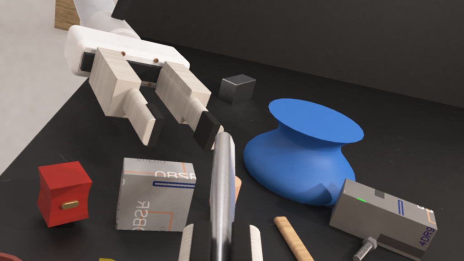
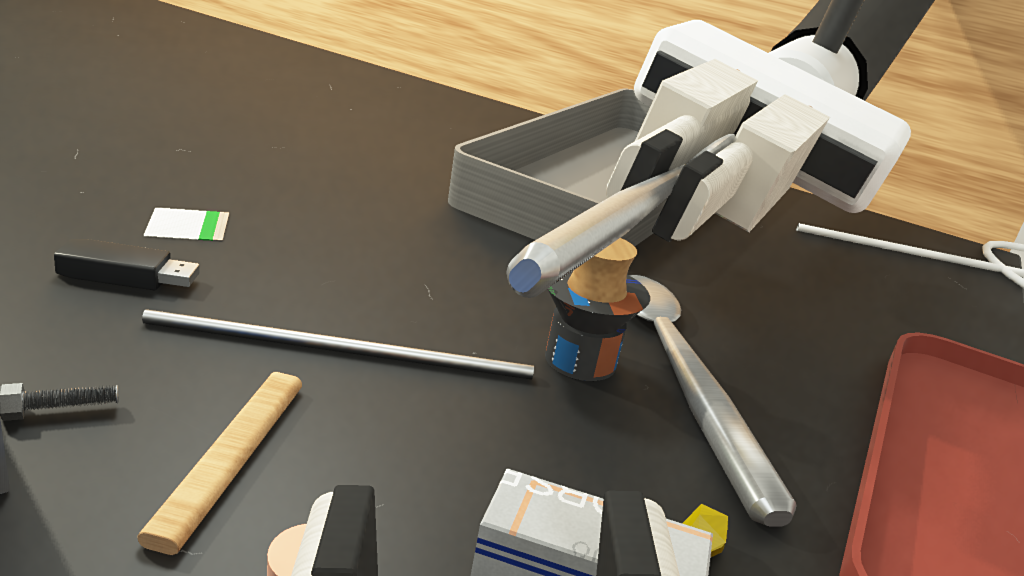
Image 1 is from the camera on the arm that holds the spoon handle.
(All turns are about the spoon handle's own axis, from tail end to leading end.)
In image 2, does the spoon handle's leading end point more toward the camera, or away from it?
Toward

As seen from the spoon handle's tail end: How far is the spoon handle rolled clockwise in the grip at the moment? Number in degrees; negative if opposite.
-20.3
